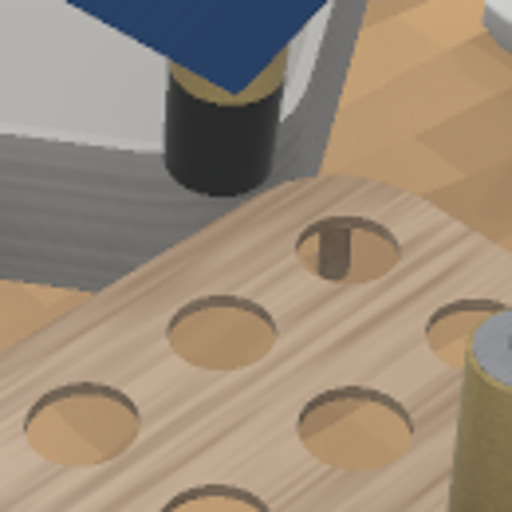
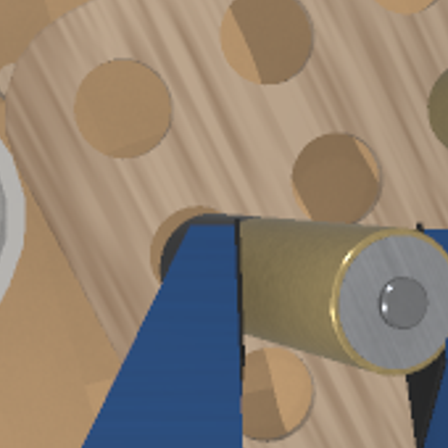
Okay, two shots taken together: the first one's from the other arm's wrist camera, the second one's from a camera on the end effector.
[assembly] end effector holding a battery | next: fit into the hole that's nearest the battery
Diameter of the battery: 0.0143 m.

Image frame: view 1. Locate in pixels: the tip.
[218, 156]
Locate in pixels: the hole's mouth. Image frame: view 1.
[222, 332]
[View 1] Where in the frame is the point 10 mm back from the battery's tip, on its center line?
[223, 102]
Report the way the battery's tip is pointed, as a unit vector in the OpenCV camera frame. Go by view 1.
[-0.08, 0.63, 0.77]
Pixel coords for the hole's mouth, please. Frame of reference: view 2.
[198, 254]
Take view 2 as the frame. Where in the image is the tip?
[210, 267]
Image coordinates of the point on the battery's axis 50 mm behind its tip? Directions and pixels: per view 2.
[399, 302]
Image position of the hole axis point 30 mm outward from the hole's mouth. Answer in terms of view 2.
[239, 273]
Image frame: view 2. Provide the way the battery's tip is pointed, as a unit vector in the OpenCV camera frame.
[-0.38, -0.05, 0.92]
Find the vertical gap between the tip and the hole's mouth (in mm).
27 mm
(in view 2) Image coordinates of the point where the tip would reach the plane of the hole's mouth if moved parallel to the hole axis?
[176, 251]
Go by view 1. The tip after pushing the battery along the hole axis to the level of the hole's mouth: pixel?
[219, 314]
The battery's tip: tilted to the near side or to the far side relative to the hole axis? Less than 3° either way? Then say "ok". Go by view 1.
Far side
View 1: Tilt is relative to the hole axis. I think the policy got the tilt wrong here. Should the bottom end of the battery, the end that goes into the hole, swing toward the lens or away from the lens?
toward
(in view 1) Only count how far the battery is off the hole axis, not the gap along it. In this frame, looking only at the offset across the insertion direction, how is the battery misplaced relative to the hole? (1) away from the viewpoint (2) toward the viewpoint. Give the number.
1
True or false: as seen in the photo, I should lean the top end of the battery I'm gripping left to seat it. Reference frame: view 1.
True
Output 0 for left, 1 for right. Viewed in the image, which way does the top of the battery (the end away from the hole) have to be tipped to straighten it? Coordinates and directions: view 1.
0
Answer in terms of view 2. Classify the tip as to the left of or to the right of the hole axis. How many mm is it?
Left, 3 mm
